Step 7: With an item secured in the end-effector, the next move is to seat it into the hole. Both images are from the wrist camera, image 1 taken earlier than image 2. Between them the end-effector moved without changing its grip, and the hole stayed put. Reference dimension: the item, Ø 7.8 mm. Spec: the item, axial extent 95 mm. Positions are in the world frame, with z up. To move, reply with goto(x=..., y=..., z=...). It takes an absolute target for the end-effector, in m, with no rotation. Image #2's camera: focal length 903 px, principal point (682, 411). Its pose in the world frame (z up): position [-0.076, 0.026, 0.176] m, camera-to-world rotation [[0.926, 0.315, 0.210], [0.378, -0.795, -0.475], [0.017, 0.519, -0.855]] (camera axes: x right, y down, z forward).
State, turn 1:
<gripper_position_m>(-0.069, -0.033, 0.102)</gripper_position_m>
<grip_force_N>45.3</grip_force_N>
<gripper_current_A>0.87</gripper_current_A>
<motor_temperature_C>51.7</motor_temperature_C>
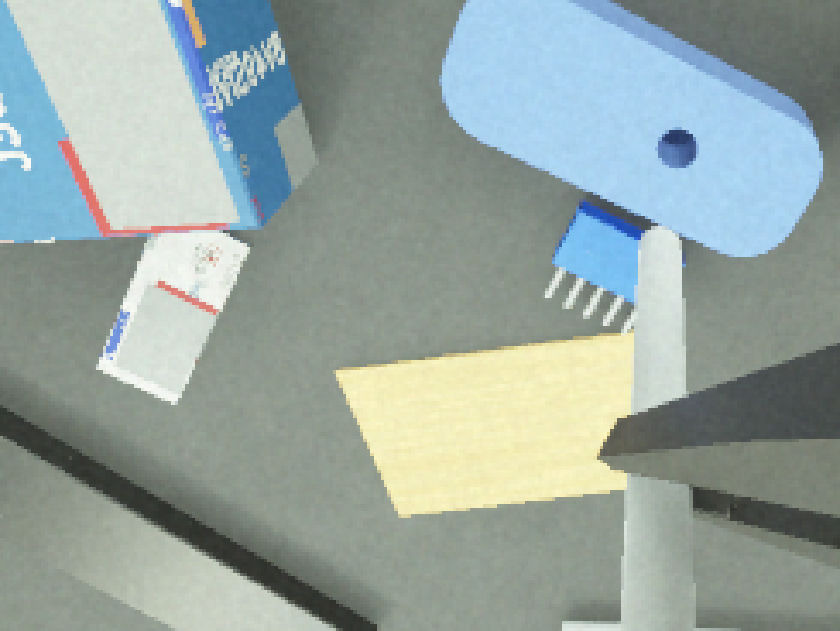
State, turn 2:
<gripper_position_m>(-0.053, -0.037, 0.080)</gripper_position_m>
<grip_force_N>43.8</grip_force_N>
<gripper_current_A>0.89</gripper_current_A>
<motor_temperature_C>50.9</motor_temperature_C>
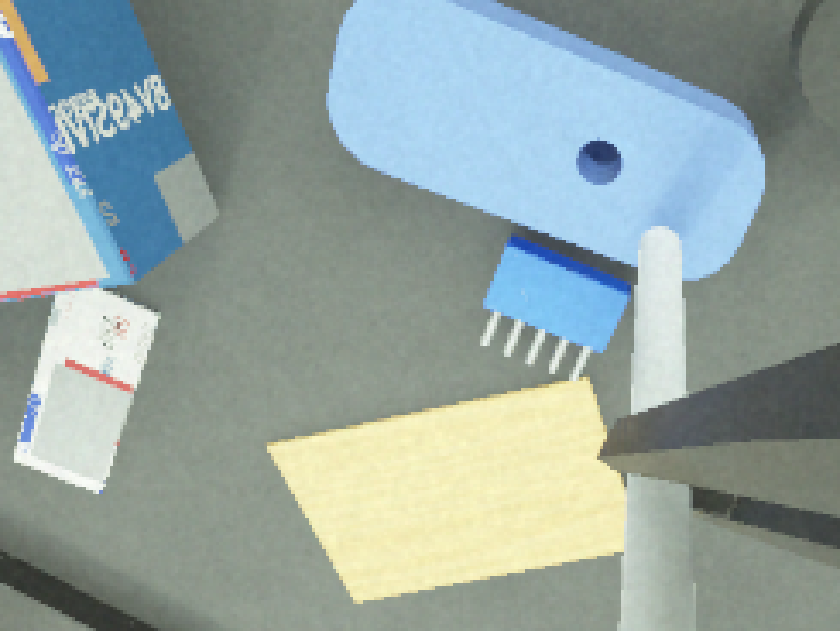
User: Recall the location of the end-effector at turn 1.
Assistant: (-0.069, -0.033, 0.102)
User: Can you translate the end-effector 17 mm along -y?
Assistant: goto(x=-0.053, y=-0.054, z=0.080)
